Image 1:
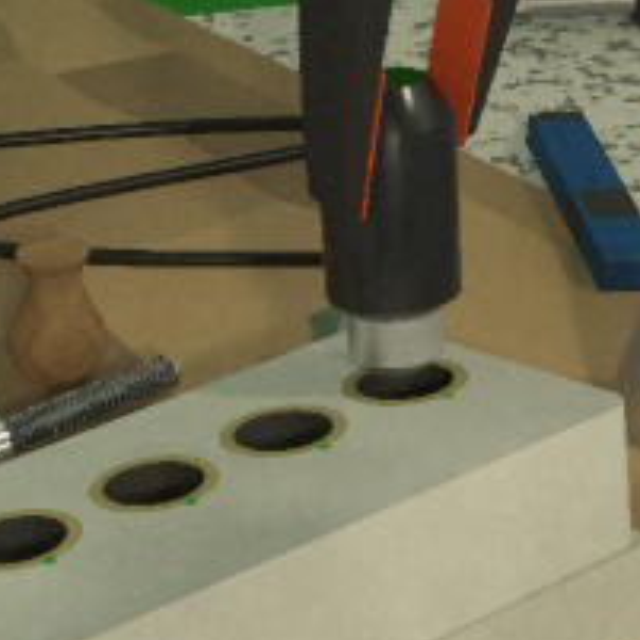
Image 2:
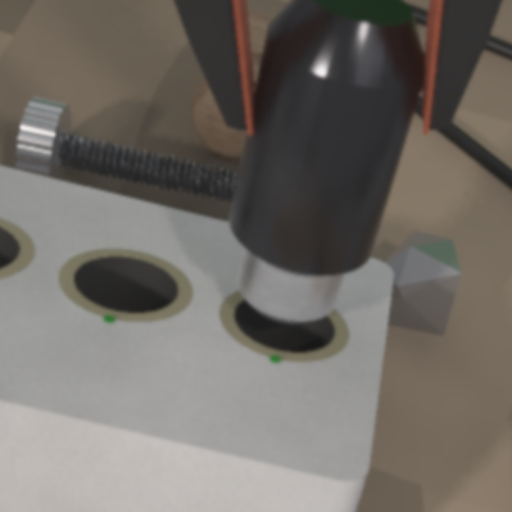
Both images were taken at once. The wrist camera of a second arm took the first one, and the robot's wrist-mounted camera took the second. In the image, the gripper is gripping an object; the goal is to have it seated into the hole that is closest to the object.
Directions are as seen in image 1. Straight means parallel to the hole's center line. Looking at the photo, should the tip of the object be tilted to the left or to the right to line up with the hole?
To the right.

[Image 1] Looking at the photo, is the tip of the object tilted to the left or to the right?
To the left.
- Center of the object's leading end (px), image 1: x=396, y=363
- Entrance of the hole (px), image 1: x=404, y=381
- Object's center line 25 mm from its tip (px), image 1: x=390, y=232
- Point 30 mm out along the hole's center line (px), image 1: x=388, y=224
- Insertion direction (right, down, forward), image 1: [0.18, 0.91, 0.37]
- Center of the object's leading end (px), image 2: x=284, y=301
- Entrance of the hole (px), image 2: x=284, y=322
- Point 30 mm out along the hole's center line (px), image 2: x=320, y=164
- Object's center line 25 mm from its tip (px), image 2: x=316, y=173
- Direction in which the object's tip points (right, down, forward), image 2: [-0.23, 0.72, 0.65]
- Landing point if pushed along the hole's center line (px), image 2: x=280, y=319
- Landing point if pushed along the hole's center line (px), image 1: x=398, y=382
